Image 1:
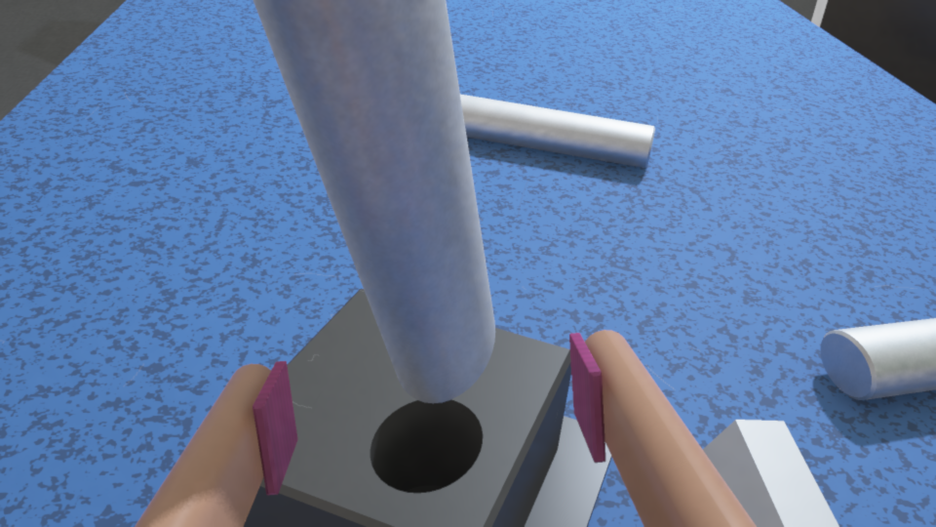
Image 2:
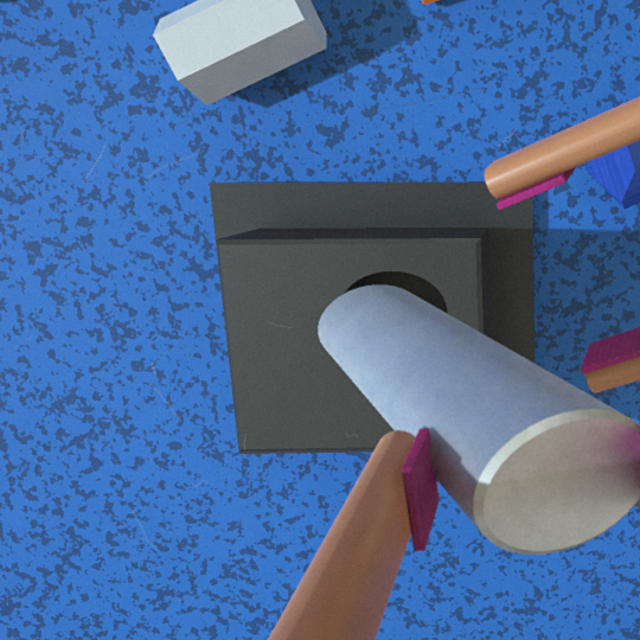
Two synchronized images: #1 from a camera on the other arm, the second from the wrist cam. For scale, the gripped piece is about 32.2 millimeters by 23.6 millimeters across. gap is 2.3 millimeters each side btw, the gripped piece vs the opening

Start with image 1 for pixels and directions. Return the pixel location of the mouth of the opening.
(427, 442)
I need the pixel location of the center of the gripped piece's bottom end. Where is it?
(445, 344)
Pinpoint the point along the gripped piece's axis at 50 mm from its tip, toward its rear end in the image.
(412, 217)
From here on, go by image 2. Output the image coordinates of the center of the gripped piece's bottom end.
(372, 323)
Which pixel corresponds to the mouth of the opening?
(393, 311)
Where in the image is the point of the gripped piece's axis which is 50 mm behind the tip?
(423, 364)
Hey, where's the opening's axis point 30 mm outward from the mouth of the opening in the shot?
(375, 331)
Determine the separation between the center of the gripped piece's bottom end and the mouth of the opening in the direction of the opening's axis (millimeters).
33.3 mm
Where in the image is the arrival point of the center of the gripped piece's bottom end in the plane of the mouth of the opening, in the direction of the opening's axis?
(393, 303)
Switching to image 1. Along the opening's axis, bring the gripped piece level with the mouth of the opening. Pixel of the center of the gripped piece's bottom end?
(438, 446)
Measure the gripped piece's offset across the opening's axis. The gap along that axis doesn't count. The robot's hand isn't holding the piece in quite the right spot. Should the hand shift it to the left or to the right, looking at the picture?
It should shift it to the left.
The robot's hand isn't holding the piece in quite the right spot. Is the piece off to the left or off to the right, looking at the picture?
It's off to the right.
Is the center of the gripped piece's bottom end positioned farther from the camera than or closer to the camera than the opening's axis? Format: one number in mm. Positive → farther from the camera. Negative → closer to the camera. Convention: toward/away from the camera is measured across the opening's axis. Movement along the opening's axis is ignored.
-1.2
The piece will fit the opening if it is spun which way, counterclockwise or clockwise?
clockwise
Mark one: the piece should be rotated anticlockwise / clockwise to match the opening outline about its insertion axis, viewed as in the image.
clockwise
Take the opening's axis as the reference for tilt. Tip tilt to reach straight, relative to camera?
24° toward the camera.
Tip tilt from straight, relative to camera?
24° away from the camera.
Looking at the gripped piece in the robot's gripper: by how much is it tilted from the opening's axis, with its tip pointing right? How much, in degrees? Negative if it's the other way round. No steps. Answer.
10
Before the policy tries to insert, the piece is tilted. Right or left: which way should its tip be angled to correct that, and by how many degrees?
Left, 10 degrees
